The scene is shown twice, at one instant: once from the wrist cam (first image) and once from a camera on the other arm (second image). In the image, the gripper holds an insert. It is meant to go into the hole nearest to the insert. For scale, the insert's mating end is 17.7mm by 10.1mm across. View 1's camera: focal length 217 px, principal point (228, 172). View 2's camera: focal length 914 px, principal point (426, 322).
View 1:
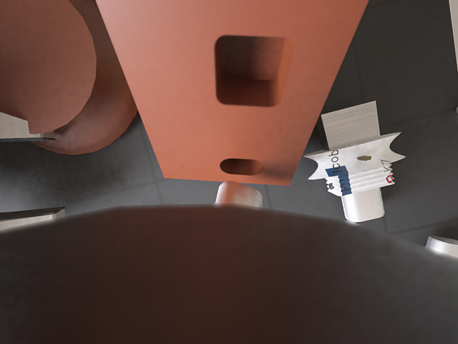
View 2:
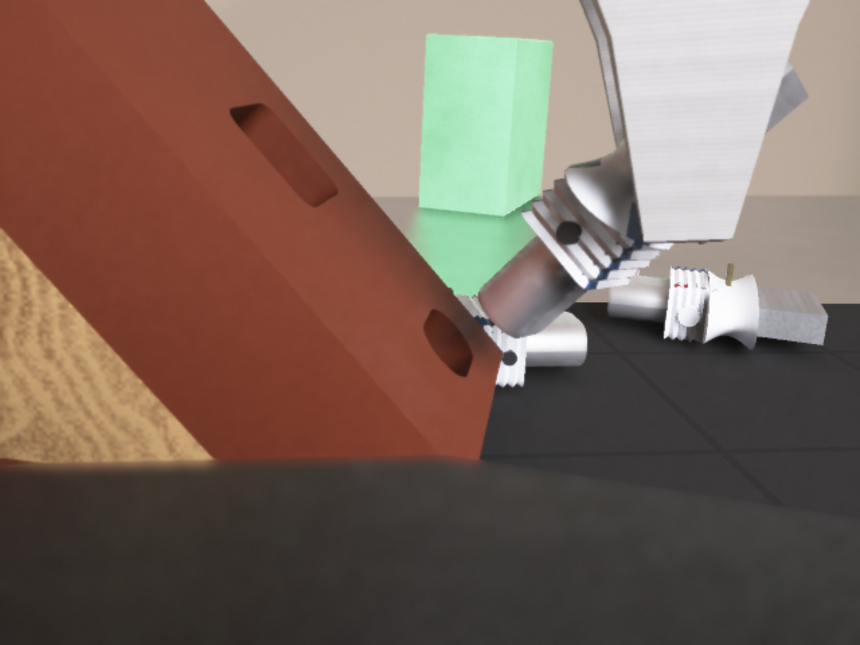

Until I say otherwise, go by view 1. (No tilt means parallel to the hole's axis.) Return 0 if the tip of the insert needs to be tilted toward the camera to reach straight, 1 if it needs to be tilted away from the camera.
0
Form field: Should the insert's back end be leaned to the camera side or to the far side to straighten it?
The back end should be leaned 5.6° to the far side.
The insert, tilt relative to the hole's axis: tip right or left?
Right
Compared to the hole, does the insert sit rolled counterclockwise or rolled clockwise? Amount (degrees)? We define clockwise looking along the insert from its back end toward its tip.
Clockwise, 20.5 deg
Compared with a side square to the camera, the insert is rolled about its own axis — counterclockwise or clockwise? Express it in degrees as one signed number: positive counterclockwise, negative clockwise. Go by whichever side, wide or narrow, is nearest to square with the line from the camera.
-19.2
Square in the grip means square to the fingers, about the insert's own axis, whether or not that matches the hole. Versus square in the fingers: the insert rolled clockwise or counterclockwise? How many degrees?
Clockwise, 20.7 deg
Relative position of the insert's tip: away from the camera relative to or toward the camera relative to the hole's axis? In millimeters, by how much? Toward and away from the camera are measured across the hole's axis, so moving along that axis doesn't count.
Away, 2.2 mm
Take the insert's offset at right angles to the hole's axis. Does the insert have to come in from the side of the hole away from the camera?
Yes
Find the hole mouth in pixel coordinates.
(241, 167)
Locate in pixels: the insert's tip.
(241, 192)
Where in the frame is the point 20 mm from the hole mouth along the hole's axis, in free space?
(240, 211)
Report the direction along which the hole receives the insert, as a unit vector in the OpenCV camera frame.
[0.07, -0.80, 0.60]
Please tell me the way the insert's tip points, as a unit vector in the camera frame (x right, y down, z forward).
[0.15, -0.73, 0.67]
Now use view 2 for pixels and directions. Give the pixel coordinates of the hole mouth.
(449, 342)
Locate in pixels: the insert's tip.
(508, 313)
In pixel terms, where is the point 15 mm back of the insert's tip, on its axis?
(577, 250)
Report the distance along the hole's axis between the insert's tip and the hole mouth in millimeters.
10.6 mm
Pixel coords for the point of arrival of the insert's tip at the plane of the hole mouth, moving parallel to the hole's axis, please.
(458, 352)
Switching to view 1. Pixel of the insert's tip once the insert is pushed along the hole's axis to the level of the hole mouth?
(241, 170)
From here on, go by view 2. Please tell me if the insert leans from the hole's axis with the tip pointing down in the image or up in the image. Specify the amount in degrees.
Down, 4.4 deg
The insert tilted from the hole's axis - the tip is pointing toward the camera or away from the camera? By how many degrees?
Away, 6.1 deg
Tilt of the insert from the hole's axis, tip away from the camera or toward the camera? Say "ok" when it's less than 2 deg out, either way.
Away
